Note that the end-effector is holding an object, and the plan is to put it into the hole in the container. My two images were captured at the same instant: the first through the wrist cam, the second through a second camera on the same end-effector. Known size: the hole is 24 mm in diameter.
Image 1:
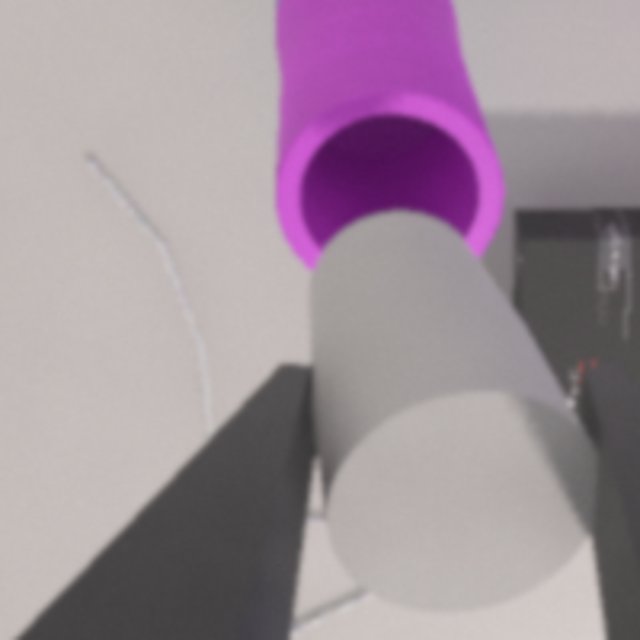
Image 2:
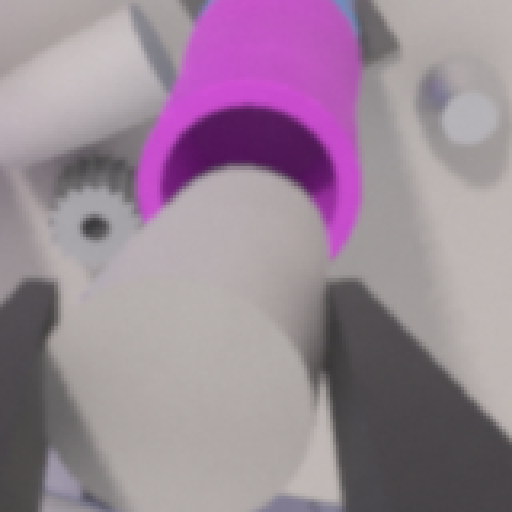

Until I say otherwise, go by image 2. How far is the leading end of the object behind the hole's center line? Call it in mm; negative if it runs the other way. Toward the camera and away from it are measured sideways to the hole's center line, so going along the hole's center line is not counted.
-1
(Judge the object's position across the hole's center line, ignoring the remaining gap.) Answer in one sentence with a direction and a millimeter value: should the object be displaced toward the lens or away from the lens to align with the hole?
It should be displaced 1 mm away from the lens.
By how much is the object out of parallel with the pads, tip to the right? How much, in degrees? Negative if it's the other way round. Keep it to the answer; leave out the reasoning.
10.5
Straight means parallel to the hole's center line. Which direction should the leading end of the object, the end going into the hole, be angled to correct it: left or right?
left
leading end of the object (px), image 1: (394, 289)
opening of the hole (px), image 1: (389, 197)
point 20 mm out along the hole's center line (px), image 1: (399, 266)
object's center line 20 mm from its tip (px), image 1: (423, 378)
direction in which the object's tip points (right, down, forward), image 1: [-0.18, -0.29, 0.94]
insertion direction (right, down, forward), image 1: [-0.10, -0.29, 0.95]
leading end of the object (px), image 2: (244, 248)
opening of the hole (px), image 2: (249, 190)
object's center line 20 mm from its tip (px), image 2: (216, 312)
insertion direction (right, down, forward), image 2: [0.10, -0.12, 0.99]
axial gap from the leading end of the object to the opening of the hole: 25 mm
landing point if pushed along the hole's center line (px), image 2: (255, 186)
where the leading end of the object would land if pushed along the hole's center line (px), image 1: (383, 202)
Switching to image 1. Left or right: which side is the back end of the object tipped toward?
Right
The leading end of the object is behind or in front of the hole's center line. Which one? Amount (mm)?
0 mm
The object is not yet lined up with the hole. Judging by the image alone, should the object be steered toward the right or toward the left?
Toward the right
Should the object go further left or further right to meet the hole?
right
